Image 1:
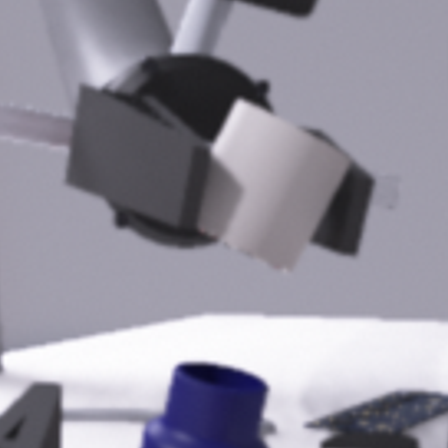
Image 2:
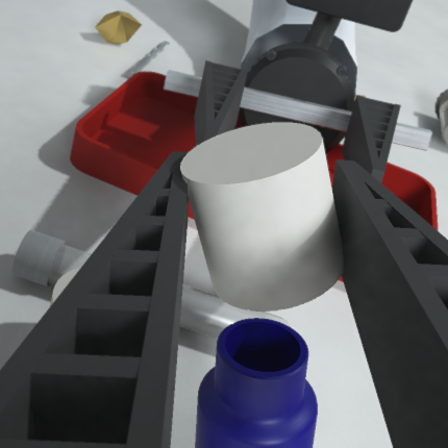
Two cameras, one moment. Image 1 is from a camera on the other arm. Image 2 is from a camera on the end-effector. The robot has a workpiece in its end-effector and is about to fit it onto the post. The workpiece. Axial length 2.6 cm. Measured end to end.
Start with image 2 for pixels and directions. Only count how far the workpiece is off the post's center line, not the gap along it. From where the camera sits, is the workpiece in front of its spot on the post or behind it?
in front
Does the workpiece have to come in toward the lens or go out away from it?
out
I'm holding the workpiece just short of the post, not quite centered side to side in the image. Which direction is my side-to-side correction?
Leftward.
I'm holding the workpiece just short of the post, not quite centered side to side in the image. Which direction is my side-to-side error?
Rightward.
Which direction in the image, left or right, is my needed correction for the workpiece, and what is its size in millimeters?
Left, 1.5 mm
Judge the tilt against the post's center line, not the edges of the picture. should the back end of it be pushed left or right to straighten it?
right
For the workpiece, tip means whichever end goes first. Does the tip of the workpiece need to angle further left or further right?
Further left
